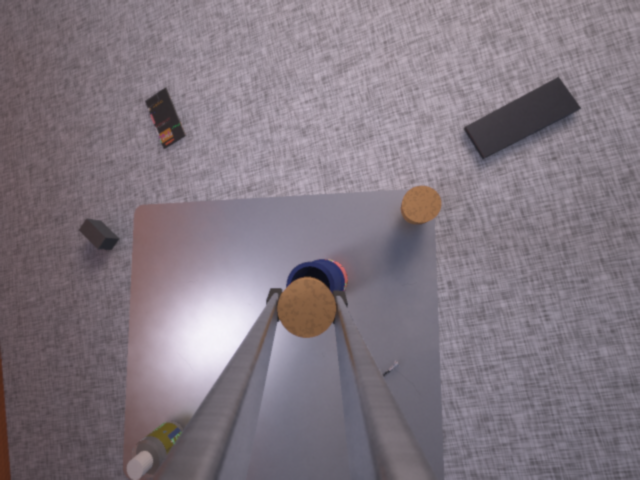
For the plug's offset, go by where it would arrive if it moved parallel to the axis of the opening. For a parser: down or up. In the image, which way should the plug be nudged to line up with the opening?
up

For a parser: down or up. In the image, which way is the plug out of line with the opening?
down

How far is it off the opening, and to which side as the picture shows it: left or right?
1.6 mm to the right

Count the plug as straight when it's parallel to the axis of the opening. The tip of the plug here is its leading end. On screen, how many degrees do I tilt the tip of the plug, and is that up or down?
2°, down

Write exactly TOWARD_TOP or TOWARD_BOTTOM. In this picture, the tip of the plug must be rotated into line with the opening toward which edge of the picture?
TOWARD_BOTTOM

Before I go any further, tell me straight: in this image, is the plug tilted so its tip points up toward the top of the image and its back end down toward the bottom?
Yes

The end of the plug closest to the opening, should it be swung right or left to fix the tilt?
It should be swung right.

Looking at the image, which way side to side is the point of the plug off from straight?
Left
